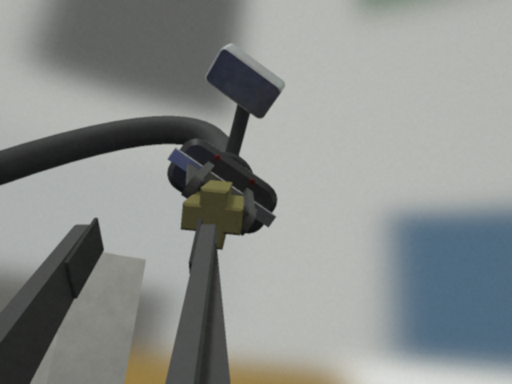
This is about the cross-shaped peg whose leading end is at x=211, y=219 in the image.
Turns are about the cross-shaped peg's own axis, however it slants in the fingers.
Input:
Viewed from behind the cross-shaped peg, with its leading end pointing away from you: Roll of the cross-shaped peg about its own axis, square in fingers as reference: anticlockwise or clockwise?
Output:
Clockwise
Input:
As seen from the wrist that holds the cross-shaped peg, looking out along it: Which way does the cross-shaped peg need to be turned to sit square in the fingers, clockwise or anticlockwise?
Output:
Anticlockwise
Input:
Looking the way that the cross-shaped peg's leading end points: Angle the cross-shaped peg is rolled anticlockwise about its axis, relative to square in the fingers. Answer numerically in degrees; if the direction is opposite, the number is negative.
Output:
-29
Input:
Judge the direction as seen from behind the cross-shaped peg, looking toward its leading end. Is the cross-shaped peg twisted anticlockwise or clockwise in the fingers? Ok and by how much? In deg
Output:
29 deg clockwise
